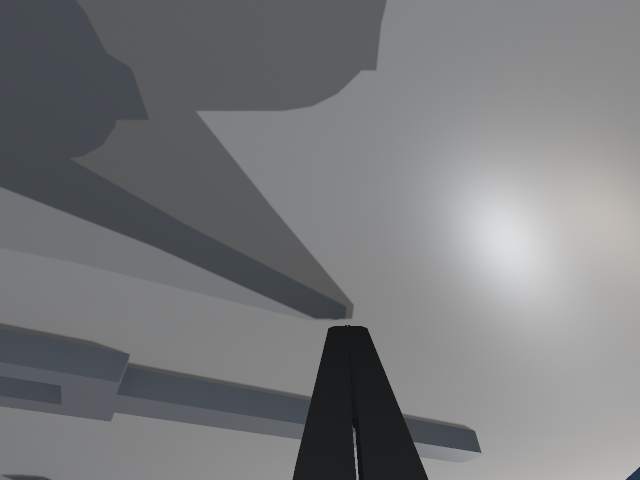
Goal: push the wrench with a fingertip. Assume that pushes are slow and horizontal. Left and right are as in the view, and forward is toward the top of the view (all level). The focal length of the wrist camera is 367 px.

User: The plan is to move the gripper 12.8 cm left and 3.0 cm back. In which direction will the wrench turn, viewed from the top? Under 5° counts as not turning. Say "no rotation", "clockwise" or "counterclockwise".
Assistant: counterclockwise

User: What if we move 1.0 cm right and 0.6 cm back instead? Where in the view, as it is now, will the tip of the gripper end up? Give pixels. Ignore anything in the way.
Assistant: [374, 340]

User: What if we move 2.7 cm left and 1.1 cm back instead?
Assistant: [269, 348]
